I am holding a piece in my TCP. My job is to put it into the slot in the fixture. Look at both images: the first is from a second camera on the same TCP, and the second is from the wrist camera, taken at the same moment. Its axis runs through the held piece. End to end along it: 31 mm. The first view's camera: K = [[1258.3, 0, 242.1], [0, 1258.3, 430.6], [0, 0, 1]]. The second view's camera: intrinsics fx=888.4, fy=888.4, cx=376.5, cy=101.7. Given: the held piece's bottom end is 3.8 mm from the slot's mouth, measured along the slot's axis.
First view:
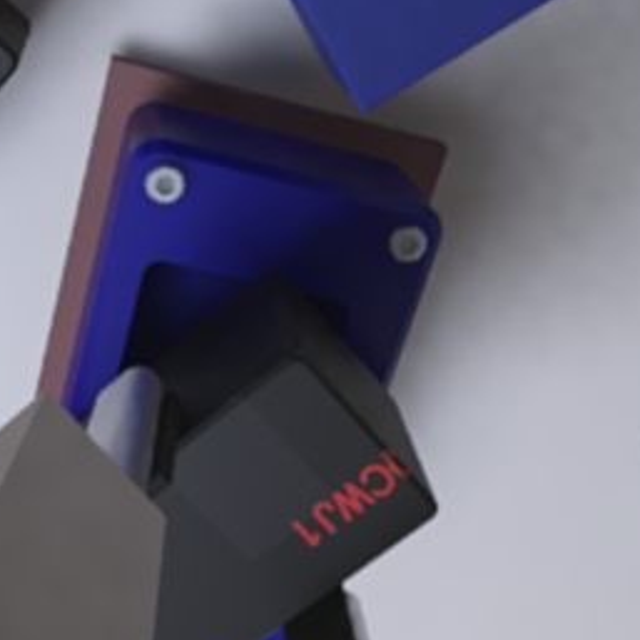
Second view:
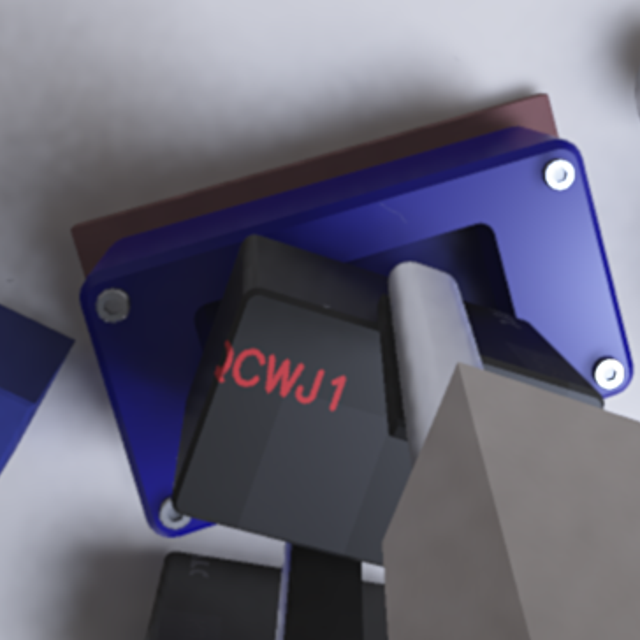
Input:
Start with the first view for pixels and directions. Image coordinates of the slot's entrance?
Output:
[207, 437]
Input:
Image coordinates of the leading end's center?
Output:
[208, 440]
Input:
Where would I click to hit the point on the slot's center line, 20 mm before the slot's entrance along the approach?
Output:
[216, 502]
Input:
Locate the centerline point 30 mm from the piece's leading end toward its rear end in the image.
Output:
[218, 548]
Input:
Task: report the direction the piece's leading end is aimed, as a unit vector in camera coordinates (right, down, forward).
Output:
[-0.07, -0.45, 0.89]
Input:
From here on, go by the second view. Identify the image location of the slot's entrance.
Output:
[368, 351]
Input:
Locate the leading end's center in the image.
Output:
[363, 364]
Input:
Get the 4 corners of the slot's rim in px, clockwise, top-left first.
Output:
[189, 308], [491, 218], [536, 393], [242, 487]
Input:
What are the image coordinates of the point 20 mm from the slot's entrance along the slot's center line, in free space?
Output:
[384, 399]
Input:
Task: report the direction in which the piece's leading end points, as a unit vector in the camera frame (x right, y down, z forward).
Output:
[-0.15, -0.07, 0.99]
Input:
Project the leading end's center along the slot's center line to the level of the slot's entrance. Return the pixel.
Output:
[360, 356]
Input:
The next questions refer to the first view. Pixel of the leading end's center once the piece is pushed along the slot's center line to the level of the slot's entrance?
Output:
[206, 429]
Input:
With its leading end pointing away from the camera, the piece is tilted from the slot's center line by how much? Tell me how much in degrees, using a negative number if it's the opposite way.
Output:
-0.6
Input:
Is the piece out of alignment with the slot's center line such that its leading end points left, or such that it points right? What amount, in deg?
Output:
right, 1.4 degrees
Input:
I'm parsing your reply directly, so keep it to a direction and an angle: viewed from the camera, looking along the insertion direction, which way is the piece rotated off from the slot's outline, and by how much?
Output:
clockwise 34.7°
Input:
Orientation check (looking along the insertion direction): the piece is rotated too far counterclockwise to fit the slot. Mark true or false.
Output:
False
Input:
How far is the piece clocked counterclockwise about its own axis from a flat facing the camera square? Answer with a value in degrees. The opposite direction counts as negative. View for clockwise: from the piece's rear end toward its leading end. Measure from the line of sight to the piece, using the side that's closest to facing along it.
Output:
35.5
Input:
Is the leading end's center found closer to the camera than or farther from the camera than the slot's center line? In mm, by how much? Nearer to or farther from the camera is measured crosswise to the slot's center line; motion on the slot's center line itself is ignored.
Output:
closer, 1.4 mm
